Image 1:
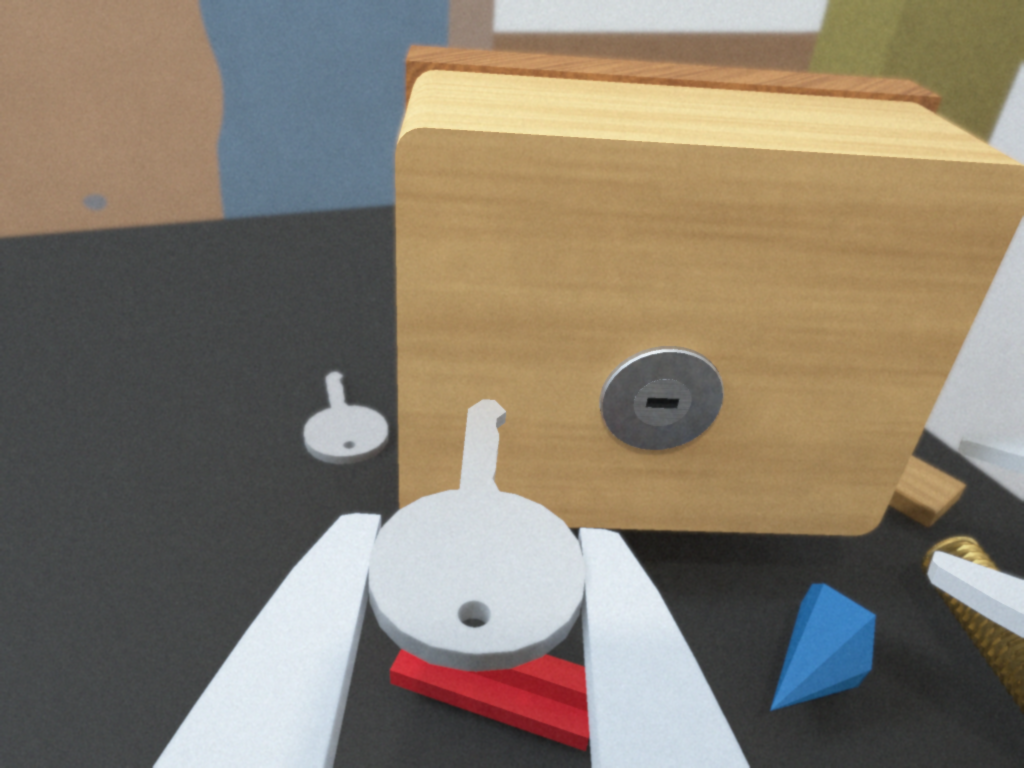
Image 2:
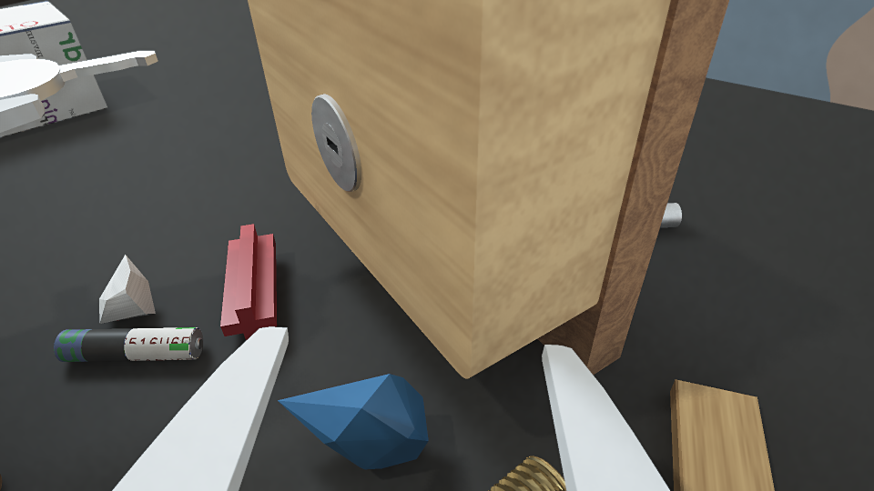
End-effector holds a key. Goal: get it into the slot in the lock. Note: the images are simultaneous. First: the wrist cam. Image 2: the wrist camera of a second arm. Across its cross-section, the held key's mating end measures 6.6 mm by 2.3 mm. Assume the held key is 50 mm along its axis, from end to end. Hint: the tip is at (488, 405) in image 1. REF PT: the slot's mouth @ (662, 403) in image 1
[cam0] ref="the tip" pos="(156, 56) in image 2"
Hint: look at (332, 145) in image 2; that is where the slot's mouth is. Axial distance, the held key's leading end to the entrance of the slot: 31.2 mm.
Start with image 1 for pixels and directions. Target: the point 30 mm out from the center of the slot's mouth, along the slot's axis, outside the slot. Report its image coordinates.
(693, 496)
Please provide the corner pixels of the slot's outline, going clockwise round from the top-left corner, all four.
(647, 397), (679, 398), (677, 408), (645, 407)
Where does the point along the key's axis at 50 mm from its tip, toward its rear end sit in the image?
(471, 661)
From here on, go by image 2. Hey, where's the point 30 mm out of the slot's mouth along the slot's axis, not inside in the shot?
(222, 179)
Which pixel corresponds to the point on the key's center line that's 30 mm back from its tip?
(29, 80)
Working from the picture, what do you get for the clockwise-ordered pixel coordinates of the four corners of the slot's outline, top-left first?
(326, 136), (337, 146), (338, 155), (327, 144)
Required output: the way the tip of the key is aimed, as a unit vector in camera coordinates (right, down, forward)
[0.86, -0.34, 0.39]
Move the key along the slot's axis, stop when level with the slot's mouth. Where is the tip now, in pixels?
(266, 33)
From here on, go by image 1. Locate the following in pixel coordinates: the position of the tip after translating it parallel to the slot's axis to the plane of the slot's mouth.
(487, 313)
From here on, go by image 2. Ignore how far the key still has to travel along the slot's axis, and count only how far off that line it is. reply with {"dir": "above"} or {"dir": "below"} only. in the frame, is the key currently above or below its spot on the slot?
{"dir": "above"}
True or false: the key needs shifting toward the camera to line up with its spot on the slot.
True
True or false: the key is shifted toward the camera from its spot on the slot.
False
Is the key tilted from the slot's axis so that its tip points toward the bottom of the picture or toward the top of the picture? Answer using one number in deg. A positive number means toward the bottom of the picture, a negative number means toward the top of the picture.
1
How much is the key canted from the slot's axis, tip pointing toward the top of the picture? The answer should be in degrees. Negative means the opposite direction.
-1
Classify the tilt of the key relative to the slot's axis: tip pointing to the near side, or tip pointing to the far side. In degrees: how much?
Near side, 3°
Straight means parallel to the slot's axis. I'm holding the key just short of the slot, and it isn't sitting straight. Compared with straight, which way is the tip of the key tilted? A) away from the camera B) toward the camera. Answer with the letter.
B
